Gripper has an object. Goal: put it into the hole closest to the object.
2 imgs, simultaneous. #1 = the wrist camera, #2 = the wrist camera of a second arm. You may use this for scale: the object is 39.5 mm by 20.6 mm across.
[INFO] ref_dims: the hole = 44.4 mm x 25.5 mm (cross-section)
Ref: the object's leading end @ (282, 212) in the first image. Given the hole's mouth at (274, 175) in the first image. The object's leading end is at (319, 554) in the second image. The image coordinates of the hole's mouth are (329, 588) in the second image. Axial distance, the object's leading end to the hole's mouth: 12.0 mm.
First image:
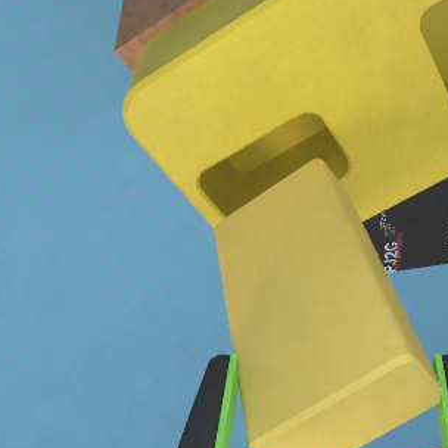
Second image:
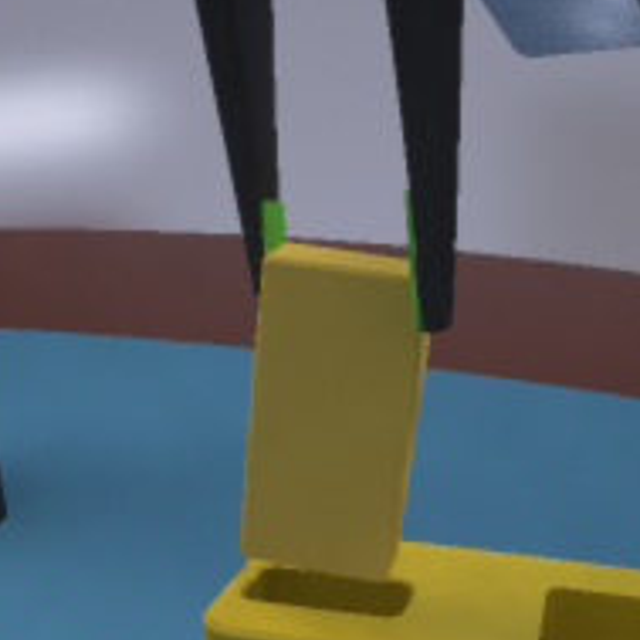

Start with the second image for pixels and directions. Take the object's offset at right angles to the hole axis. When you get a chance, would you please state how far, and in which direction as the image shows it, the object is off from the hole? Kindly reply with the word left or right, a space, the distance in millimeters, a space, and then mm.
left 2.9 mm
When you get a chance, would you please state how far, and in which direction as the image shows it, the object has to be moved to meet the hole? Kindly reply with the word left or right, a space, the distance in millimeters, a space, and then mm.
right 2.9 mm
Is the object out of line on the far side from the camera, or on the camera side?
On the camera side, 5.3 mm.
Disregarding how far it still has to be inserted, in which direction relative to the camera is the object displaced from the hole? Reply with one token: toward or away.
toward
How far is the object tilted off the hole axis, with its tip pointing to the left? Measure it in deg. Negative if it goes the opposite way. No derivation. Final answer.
5
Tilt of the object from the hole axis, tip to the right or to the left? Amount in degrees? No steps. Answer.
Left, 5 degrees
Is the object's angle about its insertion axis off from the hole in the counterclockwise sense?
Yes.
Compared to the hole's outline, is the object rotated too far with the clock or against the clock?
against
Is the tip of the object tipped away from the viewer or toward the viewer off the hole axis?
Away
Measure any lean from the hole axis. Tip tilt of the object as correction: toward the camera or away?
As correction, the tip should be tilted 6° toward the camera.
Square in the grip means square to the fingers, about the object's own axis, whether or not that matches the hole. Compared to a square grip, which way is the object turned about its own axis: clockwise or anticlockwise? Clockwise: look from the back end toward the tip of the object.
Anticlockwise
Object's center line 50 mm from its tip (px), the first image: (318, 327)
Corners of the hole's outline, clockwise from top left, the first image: (191, 179), (315, 107), (355, 172), (239, 235)
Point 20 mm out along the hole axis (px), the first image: (277, 211)
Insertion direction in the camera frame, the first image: [-0.12, -0.63, 0.77]
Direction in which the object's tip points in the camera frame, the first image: [-0.24, -0.63, 0.73]
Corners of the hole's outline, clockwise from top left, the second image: (265, 562), (417, 581), (400, 618), (236, 597)
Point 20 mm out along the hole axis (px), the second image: (331, 519)
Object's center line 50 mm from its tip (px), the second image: (340, 374)
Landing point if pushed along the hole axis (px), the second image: (318, 596)
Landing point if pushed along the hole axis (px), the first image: (280, 191)
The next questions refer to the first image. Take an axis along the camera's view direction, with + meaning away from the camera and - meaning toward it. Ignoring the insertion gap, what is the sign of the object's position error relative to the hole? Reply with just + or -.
+
